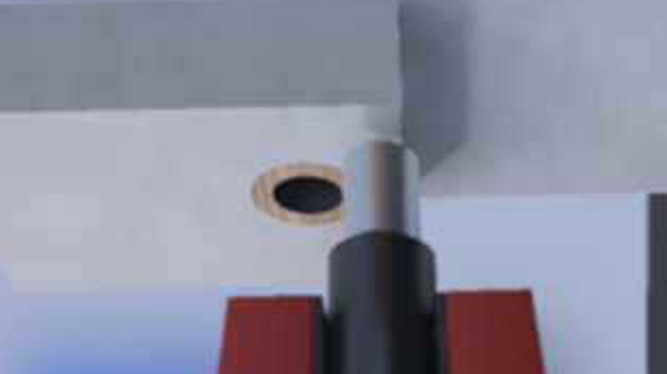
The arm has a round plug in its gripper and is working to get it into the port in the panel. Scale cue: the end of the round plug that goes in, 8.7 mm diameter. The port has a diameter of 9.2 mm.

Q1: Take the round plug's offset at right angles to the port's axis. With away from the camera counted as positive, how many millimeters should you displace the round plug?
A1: 13.4 mm

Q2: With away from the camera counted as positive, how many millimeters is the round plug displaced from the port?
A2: -13.4 mm

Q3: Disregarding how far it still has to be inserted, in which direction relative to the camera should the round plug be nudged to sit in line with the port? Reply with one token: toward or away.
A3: away

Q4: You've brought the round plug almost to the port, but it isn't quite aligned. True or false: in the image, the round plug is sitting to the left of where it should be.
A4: False
